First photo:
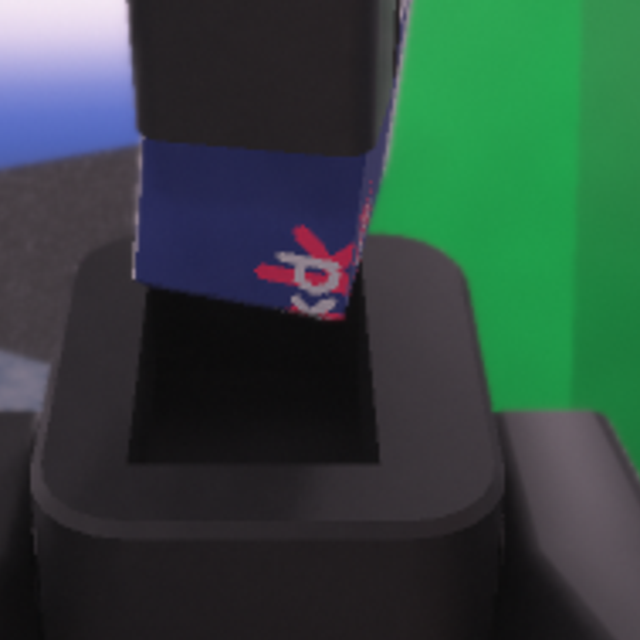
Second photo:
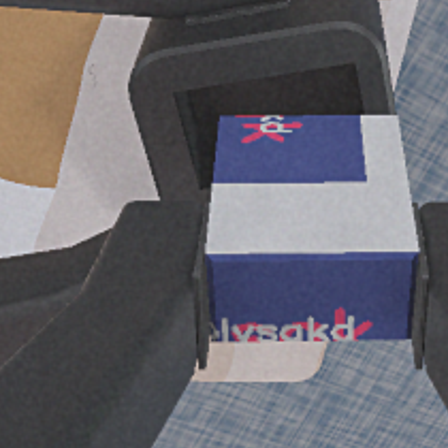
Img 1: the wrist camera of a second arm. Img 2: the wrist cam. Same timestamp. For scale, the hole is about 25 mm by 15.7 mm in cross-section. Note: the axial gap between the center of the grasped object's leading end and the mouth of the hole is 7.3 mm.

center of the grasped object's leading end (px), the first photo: (269, 223)
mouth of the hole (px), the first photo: (254, 350)
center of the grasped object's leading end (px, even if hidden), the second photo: (308, 155)
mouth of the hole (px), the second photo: (275, 128)
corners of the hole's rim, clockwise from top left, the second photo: (172, 92), (355, 62), (373, 162), (199, 189)
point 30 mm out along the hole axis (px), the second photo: (265, 253)
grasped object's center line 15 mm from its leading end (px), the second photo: (310, 227)
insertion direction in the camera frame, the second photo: [-0.03, -0.47, 0.88]
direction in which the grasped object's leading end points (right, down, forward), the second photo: [-0.05, -0.55, 0.83]
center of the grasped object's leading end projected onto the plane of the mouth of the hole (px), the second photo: (309, 129)
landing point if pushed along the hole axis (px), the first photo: (269, 314)
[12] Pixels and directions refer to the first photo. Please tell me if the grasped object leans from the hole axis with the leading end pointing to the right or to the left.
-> left
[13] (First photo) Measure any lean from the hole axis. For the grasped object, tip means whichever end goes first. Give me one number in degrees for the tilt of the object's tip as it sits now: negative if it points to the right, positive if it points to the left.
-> +5°
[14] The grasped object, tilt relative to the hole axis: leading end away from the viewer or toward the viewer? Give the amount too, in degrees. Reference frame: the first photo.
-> 0 degrees
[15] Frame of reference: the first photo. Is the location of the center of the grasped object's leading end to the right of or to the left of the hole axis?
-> right
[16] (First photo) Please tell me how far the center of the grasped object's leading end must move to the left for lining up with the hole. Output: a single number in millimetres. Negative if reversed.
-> 1.0
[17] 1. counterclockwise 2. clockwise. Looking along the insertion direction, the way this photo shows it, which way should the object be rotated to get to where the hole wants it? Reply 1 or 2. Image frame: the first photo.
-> 1
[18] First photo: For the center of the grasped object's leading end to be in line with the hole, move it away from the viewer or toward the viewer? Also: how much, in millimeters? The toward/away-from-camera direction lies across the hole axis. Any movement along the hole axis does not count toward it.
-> toward, 4.6 mm
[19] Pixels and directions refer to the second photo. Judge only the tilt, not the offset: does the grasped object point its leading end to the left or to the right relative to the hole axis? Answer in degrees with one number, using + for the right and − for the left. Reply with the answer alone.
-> -1
